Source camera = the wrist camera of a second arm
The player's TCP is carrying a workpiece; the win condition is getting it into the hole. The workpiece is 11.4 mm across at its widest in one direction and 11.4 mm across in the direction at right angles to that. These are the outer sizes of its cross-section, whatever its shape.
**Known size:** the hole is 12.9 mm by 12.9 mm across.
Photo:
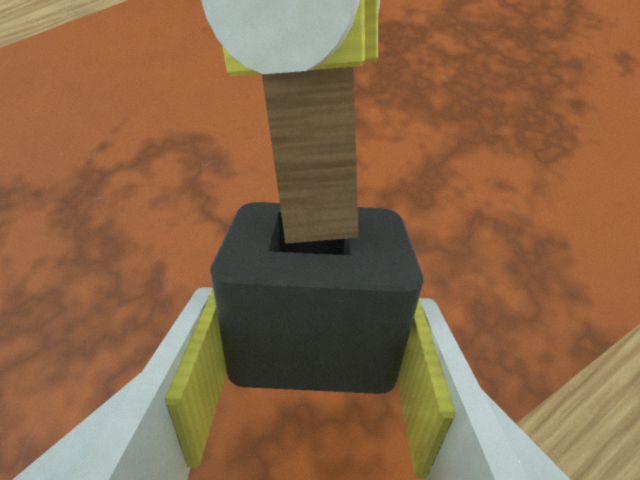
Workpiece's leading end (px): (320, 224)
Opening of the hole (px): (311, 231)
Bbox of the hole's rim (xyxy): [268, 212, 350, 255]
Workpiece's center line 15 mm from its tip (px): (313, 134)
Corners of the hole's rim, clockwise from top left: (278, 212), (347, 215), (350, 255), (268, 251)
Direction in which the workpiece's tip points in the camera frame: [0.08, 0.88, 0.47]
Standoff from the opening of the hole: 2 mm
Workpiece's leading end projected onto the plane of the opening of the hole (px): (320, 232)
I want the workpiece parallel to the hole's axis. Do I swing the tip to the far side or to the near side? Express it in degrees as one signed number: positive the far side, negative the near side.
5
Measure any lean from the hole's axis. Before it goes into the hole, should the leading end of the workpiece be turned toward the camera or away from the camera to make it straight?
away
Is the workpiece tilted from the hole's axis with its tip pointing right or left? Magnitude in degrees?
7° right
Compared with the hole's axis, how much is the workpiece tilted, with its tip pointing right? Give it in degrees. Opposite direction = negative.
7
